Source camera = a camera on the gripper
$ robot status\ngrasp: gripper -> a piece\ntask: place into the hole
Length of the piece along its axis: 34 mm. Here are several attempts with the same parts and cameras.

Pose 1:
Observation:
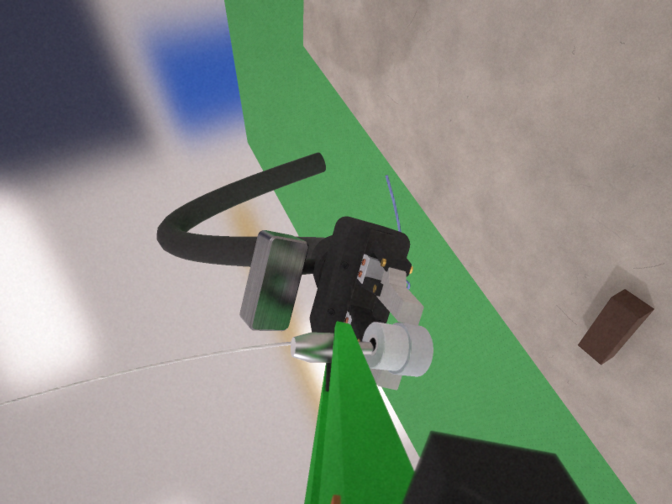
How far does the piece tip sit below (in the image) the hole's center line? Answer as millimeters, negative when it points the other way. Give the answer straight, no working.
2
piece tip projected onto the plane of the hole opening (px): (375, 349)
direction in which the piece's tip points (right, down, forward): [0.93, 0.10, 0.36]

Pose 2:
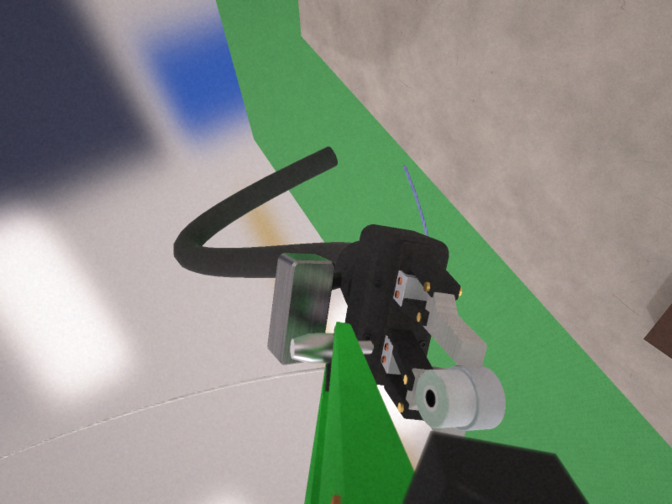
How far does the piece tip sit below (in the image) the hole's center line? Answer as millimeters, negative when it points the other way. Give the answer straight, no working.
-19
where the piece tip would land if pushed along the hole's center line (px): (394, 347)
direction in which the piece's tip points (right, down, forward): [0.94, 0.06, 0.33]

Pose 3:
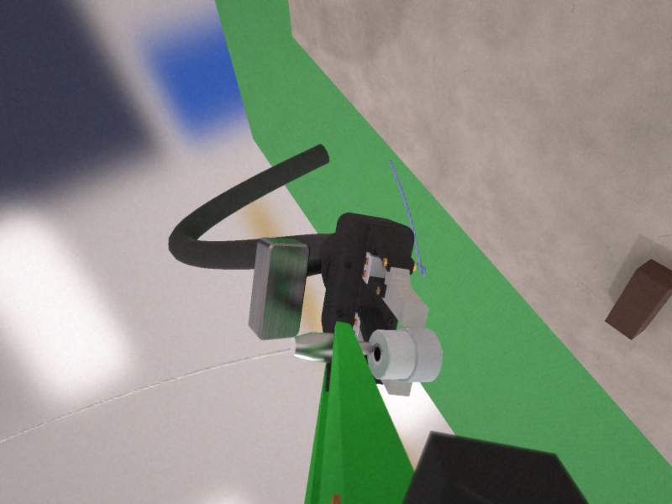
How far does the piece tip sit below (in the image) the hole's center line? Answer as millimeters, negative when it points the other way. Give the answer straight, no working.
-2
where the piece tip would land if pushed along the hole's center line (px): (373, 348)
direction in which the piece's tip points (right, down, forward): [0.93, 0.10, 0.36]
